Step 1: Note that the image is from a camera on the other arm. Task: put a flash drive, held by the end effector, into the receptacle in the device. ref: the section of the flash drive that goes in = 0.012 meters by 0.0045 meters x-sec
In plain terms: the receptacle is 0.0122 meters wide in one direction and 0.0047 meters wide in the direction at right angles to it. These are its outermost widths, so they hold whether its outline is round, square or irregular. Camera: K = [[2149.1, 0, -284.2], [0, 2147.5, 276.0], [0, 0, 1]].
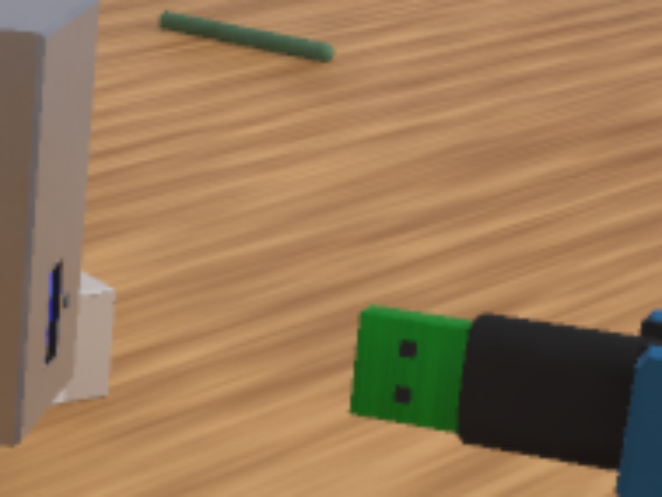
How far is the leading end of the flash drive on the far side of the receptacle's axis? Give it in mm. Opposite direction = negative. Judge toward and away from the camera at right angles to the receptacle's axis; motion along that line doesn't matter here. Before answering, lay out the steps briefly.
Leading end at (359, 359), receptacle at (53, 313)
Gap along the axis ≈ 35.4 mm
Pushed straight in, it lands at (53, 312)
Its miss has a component of 0.0 px toward the camera
Scale that way ≈ 2.01 px/mm
Offset = 0.0 / 2.01 = 0.0 mm
Answer: 0.0
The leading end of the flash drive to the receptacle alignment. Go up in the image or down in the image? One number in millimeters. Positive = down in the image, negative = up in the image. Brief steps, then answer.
Leading end at (359, 359), receptacle at (53, 313)
Gap along the axis ≈ 35.4 mm
Pushed straight in, it lands at (53, 312)
Its miss has a component of 0.5 px up in the image
Scale that way ≈ 8.4 px/mm
Offset = 0.5 / 8.4 = 0.1 mm
Answer: +0.1
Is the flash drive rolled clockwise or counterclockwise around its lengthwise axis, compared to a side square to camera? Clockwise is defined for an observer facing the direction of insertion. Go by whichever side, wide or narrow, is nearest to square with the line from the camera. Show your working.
Across its leading end, its midline runs from (353, 410) to (364, 307)
Square to the camera, that would run from (350, 411) to (368, 306)
So it's rolled about 14° counterclockwise
Answer: Counterclockwise
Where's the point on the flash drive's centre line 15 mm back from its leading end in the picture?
(497, 382)
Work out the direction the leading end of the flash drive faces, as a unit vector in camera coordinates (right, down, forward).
[-0.86, -0.15, 0.50]
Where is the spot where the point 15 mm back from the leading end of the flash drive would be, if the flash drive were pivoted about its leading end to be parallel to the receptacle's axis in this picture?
(499, 380)
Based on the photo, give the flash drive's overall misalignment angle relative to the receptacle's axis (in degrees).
7°
